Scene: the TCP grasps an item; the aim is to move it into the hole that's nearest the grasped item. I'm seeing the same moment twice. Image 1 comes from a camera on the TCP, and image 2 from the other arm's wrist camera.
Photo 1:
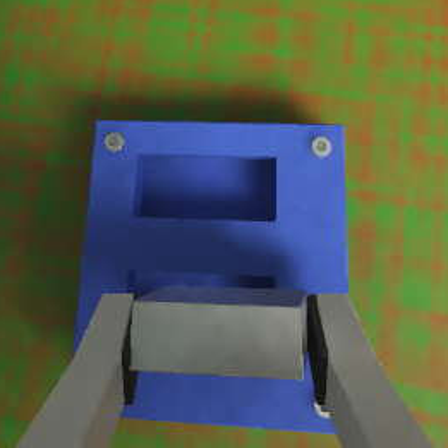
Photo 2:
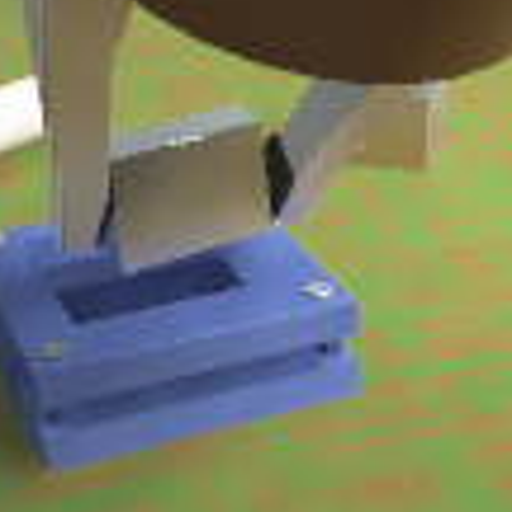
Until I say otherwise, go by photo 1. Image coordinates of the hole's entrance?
(199, 309)

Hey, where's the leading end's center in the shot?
(234, 316)

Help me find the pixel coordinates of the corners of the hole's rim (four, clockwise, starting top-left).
(128, 270), (275, 276), (275, 350), (123, 341)

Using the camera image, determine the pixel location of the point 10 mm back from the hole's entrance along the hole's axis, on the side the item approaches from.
(192, 316)

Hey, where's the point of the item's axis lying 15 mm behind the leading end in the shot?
(221, 330)

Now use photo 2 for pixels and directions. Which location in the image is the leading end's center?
(188, 241)

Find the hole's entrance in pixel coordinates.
(149, 289)

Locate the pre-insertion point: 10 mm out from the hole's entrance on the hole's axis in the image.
(145, 241)

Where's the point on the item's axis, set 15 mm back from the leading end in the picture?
(178, 169)

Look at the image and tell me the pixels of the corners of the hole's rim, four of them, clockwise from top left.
(54, 292), (219, 255), (246, 285), (74, 325)

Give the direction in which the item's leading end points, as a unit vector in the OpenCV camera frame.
[0.05, 0.78, 0.62]

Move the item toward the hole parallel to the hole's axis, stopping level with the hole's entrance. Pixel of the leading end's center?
(191, 279)

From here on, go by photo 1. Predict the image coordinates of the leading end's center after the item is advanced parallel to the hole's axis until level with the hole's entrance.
(237, 310)

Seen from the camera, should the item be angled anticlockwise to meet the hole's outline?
No

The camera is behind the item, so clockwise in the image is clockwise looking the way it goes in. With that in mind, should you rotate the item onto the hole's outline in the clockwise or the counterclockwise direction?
Rotate it in the clockwise direction.
